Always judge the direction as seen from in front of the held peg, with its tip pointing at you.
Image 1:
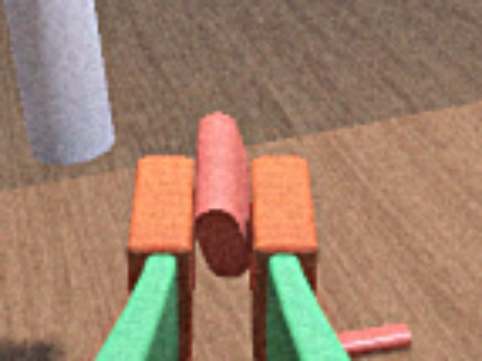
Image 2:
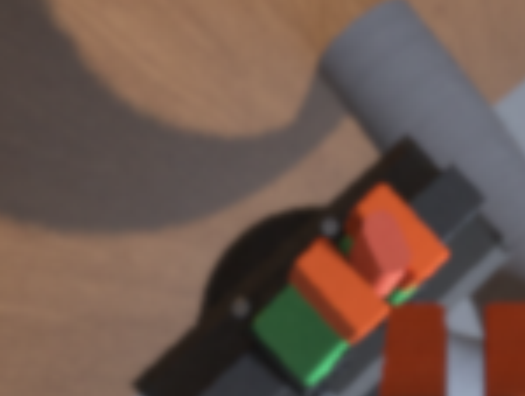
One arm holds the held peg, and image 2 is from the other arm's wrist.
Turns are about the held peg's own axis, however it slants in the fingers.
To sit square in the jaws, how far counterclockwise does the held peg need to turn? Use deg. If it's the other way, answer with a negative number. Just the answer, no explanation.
19

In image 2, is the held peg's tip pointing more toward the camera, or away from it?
toward

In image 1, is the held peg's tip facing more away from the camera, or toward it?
away

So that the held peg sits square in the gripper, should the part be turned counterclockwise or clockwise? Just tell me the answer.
counterclockwise
